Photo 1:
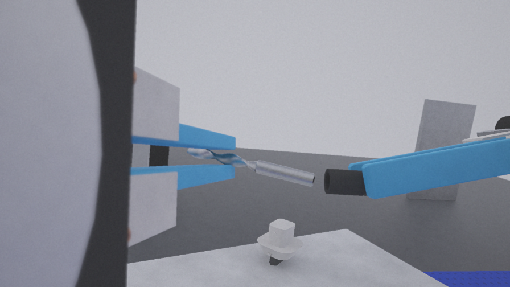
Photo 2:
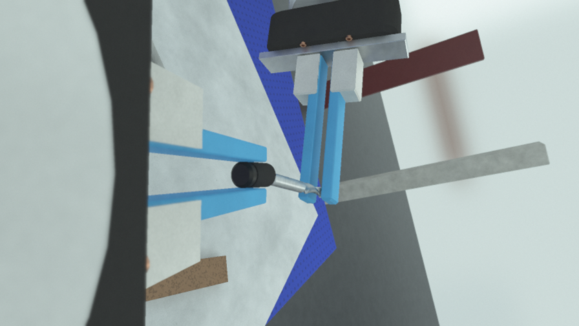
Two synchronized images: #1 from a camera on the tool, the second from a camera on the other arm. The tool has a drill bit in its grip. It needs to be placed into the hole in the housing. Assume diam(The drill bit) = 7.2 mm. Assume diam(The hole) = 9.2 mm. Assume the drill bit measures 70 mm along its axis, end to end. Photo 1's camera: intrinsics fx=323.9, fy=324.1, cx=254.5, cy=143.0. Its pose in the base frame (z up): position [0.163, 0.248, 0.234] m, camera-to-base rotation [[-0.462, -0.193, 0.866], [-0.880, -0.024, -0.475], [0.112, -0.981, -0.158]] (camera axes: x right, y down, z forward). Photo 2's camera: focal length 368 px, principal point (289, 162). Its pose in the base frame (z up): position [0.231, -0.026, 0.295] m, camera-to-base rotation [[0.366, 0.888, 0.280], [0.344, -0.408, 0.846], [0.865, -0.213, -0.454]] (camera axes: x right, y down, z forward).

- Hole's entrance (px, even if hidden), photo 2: (265, 175)
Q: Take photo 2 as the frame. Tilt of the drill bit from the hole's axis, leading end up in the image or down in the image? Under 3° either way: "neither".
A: Up
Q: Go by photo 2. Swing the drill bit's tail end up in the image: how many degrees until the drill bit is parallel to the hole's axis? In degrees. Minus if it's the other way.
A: 10
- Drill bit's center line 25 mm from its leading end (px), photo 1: (267, 168)
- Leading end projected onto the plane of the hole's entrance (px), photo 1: (326, 181)
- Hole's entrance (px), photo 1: (327, 181)
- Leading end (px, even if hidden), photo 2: (270, 178)
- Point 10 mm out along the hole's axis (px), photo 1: (307, 180)
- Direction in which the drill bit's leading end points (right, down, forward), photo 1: [0.96, 0.23, -0.14]
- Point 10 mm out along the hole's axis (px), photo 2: (273, 175)
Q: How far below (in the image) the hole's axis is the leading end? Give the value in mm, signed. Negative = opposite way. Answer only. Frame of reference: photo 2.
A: 2.0
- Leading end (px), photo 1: (313, 180)
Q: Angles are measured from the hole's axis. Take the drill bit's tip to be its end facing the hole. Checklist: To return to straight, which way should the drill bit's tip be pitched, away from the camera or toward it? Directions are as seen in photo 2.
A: The tip should be pitched 10° toward the camera.
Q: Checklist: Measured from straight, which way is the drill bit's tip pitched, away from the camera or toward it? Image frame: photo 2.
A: The tip is pitched 10° away from the camera.
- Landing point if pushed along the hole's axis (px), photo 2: (264, 178)
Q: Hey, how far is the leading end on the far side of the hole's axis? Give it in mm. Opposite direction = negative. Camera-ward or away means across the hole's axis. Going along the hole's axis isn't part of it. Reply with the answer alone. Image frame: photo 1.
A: 2.0
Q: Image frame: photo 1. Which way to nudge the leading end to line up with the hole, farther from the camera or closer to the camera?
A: Closer
